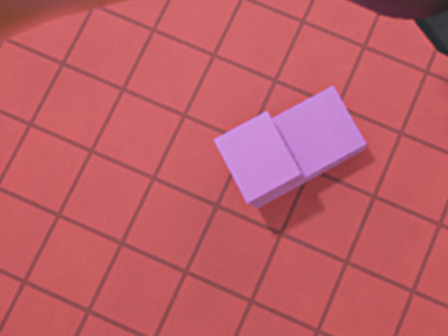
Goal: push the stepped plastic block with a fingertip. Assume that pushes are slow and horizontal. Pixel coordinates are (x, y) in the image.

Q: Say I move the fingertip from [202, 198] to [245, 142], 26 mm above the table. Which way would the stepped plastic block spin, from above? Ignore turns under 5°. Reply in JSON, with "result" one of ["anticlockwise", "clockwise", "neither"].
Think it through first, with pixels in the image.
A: In the image, it goes mostly up.
The center of mass is at [284, 151]. Projected to the push's height, it's at [282, 147].
The push's line passes left of the center of mass.
Pushing up, left of the center of mass, turns it clockwise.
Answer: {"result": "clockwise"}
